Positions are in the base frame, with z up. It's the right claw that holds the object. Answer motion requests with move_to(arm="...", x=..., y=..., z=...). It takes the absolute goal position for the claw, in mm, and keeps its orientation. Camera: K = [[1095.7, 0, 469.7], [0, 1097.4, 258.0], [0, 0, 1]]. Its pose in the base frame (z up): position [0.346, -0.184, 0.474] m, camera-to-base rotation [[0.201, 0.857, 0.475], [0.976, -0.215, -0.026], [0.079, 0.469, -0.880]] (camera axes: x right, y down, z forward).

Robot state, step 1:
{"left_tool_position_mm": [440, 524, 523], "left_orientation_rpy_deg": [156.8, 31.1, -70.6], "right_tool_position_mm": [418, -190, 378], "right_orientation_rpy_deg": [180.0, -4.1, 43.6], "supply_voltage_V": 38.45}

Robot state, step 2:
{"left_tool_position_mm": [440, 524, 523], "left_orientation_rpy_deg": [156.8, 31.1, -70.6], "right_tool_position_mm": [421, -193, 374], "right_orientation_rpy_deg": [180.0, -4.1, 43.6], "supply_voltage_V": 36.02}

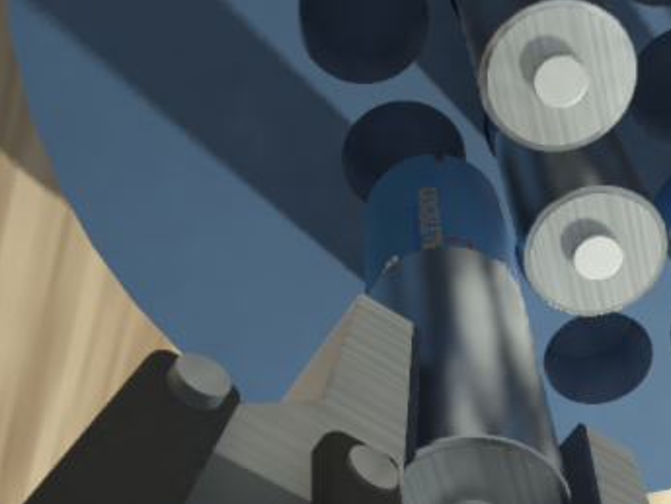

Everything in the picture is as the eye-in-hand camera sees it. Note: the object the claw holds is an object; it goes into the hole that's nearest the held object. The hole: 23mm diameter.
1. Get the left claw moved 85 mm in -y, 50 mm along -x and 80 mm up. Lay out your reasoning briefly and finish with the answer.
Now at [440, 524, 523]
Move by [-50, -85, 80]
x: 440 - 50 = 390
y: 524 - 85 = 439
z: 523 + 80 = 603
=> move_to(arm="left", x=390, y=439, z=603)
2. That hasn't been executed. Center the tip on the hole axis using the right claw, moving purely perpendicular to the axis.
move_to(arm="right", x=425, y=-198, z=374)
